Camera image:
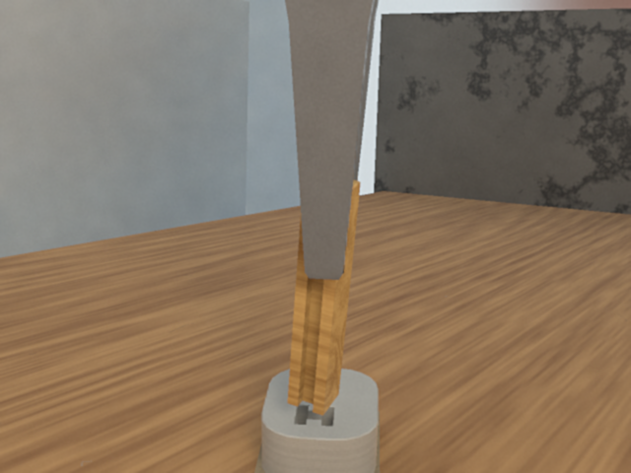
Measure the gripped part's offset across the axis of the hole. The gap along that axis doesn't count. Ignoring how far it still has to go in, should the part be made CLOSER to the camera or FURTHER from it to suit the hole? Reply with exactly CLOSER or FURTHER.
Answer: FURTHER

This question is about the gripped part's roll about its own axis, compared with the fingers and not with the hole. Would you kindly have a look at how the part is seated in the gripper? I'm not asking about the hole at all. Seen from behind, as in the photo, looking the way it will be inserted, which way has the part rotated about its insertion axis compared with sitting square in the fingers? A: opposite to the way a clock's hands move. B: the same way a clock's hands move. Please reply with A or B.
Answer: B

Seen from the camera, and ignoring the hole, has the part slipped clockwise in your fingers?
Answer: Yes

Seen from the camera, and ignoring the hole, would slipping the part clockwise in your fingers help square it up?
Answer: No

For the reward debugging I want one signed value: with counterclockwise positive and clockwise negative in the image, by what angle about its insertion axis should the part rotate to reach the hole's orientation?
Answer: 20°

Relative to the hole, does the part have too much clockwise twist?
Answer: Yes.

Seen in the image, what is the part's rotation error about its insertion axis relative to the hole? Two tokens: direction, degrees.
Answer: clockwise 20

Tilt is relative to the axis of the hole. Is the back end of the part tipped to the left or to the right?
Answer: right

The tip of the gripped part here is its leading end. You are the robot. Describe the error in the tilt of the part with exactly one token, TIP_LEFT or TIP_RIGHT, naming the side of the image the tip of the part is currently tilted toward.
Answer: TIP_LEFT

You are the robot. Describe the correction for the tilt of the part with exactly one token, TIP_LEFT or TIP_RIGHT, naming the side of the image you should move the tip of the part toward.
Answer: TIP_RIGHT

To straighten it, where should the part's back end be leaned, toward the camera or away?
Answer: It should be leaned away from the camera.

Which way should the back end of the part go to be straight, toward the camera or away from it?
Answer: Away from the camera, by 8°.
